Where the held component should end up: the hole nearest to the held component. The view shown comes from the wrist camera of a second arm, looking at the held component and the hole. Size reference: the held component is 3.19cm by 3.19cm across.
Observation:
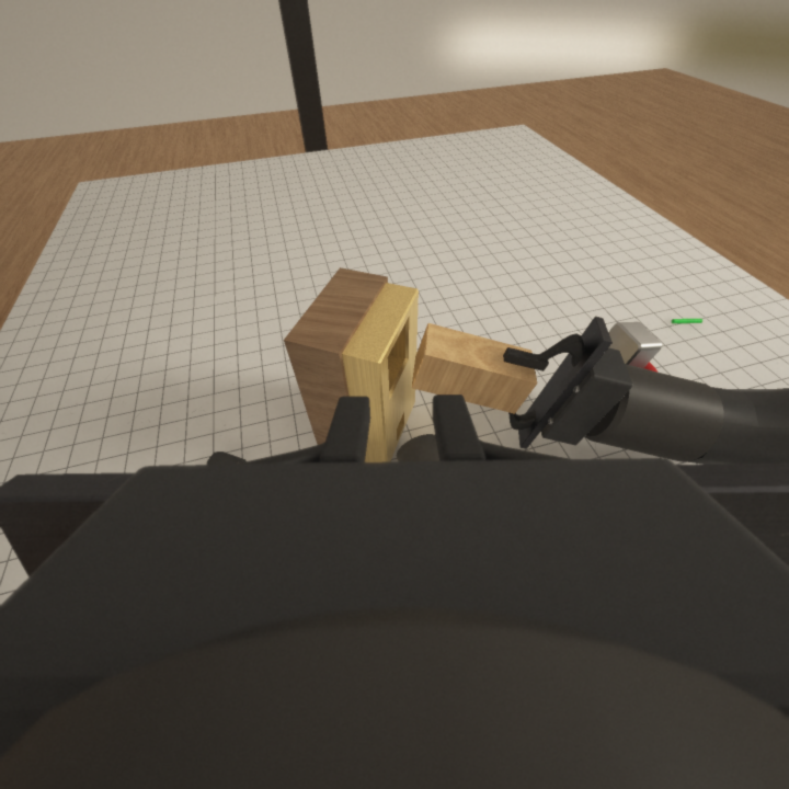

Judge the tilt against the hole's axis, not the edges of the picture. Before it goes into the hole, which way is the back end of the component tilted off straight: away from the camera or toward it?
The back end is tilted 18° away from the camera.
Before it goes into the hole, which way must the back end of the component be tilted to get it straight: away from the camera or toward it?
The back end must be tilted 18° toward the camera.
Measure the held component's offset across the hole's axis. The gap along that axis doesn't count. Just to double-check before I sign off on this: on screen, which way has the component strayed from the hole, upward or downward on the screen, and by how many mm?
Upward, 5 mm
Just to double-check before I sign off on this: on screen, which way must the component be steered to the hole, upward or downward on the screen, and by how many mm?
Downward, 5 mm
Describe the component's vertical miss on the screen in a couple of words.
Too far up
